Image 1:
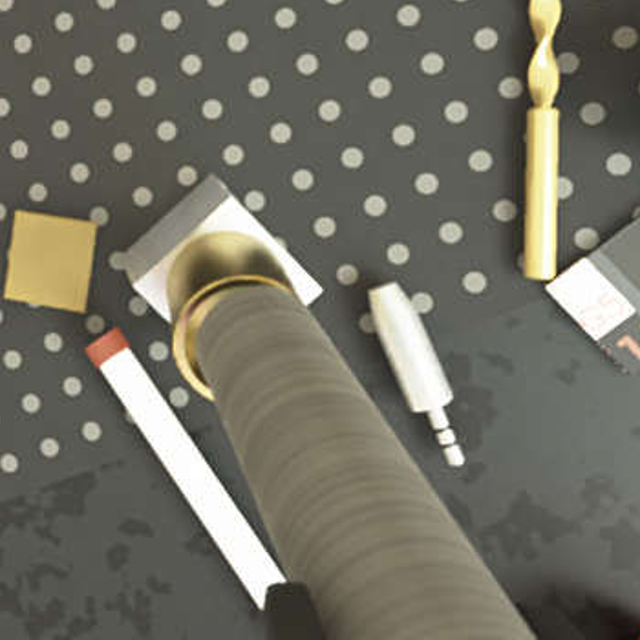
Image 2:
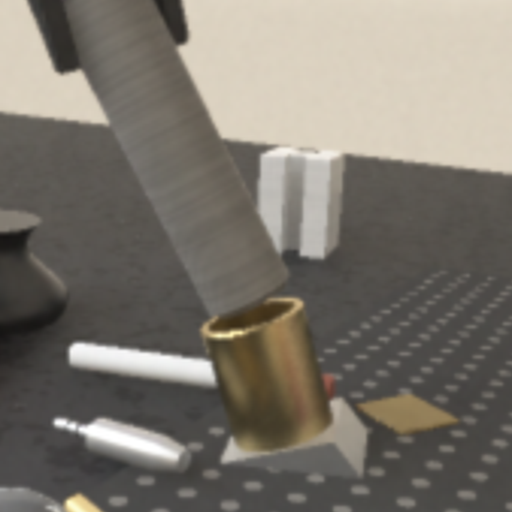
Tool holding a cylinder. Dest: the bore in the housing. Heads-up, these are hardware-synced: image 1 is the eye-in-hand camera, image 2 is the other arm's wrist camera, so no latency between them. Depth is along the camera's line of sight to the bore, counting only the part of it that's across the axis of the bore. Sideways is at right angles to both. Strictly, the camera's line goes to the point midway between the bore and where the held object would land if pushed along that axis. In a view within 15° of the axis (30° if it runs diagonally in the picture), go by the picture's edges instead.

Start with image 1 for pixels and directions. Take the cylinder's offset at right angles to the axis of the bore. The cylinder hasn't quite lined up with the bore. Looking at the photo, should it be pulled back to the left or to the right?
It should be pulled back to the left.
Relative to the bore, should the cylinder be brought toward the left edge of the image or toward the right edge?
It should be brought toward the left edge.
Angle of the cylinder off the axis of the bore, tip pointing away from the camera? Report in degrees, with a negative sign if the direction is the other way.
-10
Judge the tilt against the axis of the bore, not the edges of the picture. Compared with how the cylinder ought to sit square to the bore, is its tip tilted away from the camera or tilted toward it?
Toward it
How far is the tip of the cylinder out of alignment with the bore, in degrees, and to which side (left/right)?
5 degrees, left
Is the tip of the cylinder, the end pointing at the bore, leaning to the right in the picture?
No
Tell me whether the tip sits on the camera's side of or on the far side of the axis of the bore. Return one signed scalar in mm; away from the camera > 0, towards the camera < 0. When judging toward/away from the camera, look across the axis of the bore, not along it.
-3
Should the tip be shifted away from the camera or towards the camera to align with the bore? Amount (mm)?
3 mm away
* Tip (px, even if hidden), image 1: (252,335)
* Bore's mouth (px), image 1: (245,344)
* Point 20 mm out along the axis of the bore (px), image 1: (259,387)
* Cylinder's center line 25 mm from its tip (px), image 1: (292,410)
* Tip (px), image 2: (252,300)
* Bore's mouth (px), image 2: (251,316)
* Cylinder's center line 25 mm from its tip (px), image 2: (209,215)
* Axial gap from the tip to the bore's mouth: 5 mm
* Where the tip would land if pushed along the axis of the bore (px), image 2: (257,317)
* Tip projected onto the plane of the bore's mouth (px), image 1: (249,326)
